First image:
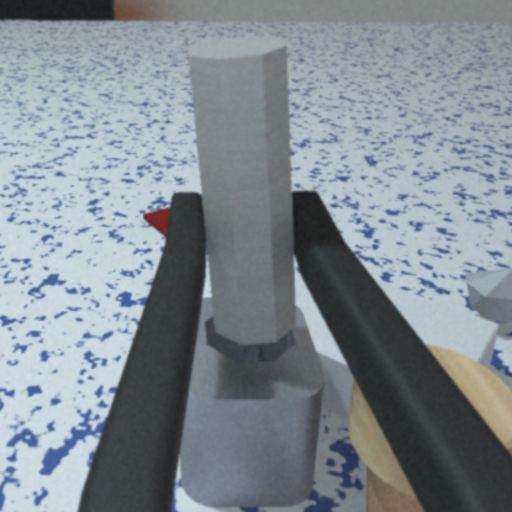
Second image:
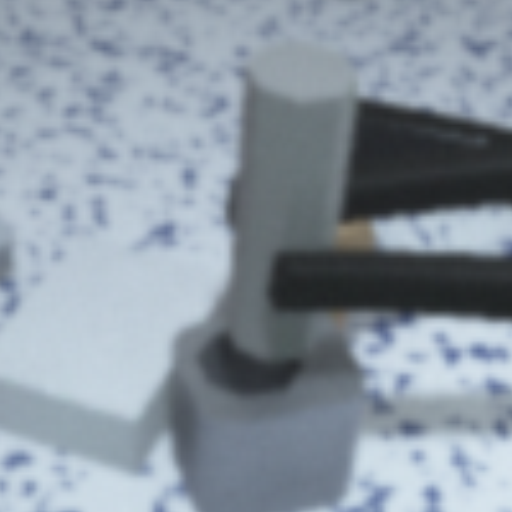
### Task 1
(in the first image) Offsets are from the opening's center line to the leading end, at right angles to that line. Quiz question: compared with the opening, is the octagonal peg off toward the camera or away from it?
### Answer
Toward it

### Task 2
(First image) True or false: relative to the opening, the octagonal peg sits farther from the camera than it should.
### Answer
False

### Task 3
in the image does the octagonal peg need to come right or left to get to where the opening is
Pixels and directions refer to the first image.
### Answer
left

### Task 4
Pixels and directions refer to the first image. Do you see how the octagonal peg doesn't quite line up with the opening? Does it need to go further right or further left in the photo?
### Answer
It needs to go further left.

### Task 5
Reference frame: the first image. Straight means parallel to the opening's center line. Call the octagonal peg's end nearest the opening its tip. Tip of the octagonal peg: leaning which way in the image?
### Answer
Right

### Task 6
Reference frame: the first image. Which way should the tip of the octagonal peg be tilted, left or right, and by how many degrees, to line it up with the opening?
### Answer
Left, 5 degrees
